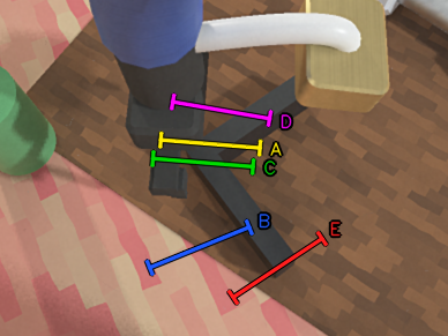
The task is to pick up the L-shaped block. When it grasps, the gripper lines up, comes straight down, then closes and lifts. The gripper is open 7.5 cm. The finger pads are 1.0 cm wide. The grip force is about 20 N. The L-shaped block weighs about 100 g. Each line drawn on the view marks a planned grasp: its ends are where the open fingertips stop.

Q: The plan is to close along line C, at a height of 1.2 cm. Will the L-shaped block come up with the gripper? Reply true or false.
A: true
